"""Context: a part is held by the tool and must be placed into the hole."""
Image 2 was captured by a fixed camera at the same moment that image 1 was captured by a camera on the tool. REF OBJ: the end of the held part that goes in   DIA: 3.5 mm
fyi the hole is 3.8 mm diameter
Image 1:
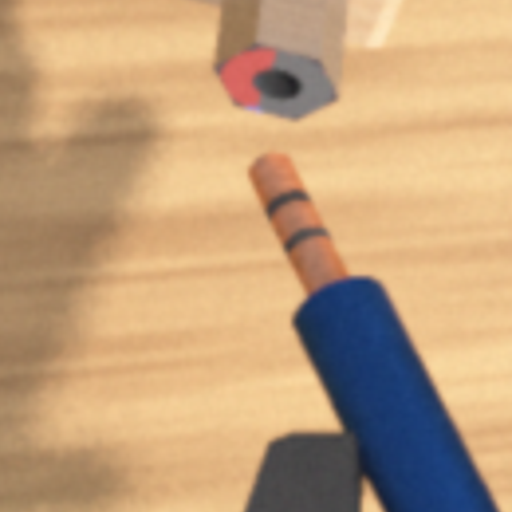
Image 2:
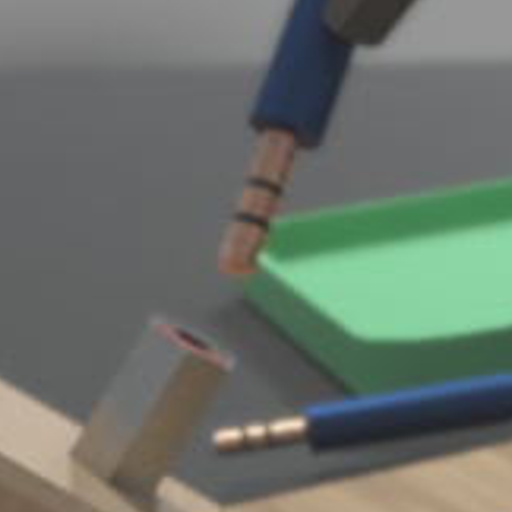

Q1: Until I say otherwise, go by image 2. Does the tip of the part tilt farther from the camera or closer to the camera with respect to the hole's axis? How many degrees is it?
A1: 25.1 degrees closer

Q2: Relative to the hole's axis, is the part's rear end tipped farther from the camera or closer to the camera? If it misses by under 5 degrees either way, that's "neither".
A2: Farther

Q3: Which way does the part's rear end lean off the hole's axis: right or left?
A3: Left

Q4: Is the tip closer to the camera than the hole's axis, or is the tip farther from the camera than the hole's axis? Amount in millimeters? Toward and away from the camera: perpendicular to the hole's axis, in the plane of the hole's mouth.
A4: 0.1 mm closer
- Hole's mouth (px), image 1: [277, 84]
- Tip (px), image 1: [267, 163]
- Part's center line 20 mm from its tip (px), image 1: [372, 373]
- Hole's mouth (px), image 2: [192, 341]
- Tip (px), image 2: [234, 271]
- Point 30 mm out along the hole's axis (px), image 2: [364, 59]
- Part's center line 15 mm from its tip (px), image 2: [288, 123]
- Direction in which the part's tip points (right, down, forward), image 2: [-0.25, 0.88, -0.41]
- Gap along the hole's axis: 7.4 mm
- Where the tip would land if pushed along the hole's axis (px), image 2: [191, 340]
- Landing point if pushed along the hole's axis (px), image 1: [276, 83]
